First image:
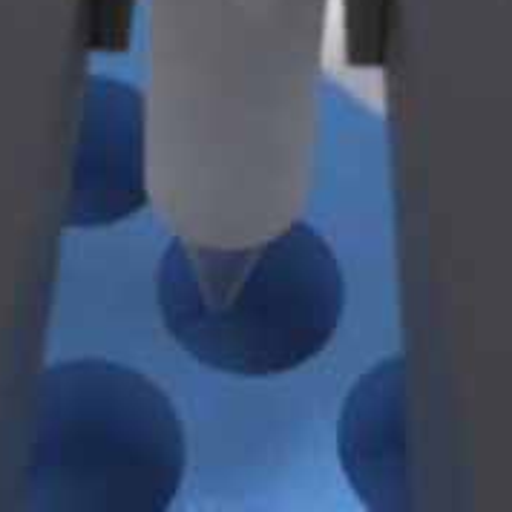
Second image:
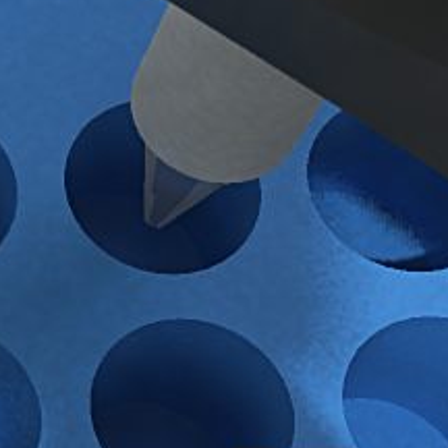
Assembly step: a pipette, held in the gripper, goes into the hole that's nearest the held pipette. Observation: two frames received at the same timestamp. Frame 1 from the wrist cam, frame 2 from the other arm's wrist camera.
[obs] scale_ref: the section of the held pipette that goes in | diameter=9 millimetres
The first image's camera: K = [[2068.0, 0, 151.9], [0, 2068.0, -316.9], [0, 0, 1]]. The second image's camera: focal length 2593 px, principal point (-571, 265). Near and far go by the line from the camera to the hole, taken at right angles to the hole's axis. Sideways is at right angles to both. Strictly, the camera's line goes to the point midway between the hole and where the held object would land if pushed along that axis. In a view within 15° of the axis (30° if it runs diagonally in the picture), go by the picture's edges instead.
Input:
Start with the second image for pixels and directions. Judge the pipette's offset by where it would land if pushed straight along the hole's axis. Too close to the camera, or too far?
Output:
Too close.
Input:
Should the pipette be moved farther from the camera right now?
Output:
Yes
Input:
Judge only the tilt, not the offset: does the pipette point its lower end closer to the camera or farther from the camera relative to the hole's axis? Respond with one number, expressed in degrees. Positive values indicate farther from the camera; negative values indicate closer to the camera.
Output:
0
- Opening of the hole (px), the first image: (250, 287)
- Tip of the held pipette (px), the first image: (219, 302)
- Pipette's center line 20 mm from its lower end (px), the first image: (228, 157)
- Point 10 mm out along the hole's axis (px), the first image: (255, 218)
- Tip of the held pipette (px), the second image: (156, 216)
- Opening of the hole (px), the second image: (162, 185)
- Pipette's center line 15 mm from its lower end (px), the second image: (206, 124)
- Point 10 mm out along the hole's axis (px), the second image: (195, 124)
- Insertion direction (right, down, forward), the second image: [0.02, 0.41, 0.91]
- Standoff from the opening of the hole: 0.2 mm
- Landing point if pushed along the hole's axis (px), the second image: (155, 217)
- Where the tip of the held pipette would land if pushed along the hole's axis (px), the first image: (219, 303)
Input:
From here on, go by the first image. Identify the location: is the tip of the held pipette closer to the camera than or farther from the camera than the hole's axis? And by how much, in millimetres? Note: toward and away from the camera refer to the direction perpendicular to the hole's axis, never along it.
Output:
1.6 mm closer
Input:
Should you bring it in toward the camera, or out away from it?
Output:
Out away from it
